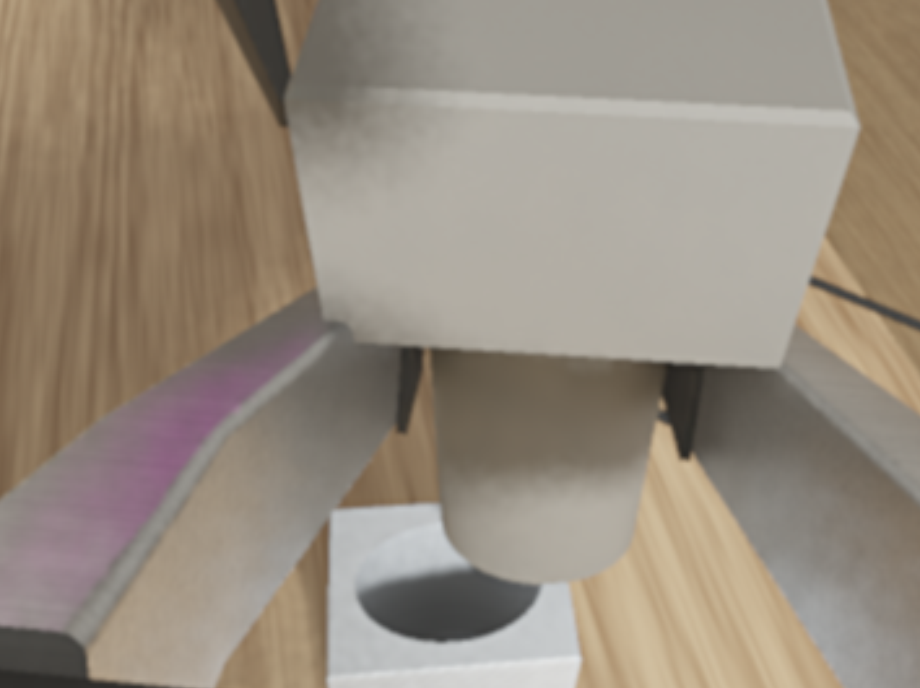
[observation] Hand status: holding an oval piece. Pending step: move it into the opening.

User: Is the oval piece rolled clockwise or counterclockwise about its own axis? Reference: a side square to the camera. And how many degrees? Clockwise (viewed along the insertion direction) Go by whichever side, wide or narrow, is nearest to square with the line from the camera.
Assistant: counterclockwise, 1°
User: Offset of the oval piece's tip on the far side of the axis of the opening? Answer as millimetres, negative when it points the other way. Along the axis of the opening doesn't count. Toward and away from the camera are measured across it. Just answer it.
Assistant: 6.0
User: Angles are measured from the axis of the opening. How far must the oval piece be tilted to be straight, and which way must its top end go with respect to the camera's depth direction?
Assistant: 2 degrees, top end away from the camera
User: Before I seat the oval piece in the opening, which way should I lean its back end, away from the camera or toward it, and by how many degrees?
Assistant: Away from the camera, by 2 degrees.
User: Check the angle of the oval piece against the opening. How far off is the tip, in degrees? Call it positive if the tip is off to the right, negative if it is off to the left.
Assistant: +2°
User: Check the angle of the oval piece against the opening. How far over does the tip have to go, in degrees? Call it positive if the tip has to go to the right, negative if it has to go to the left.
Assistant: -2°
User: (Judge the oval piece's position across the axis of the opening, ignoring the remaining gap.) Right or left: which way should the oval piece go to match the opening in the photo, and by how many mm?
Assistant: Left, 16.4 mm
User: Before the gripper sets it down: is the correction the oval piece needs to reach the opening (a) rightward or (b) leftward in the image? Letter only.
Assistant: b
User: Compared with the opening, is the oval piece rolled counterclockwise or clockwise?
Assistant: clockwise
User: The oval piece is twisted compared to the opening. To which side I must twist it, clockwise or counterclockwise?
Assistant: Counterclockwise
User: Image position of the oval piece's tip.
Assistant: x=537, y=521
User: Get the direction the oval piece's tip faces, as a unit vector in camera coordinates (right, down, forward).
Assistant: [0.00, 0.69, 0.72]
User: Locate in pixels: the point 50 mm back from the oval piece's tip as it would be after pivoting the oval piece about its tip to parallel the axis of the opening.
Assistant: x=559, y=358
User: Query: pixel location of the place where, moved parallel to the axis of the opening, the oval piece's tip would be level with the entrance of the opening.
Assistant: x=531, y=560
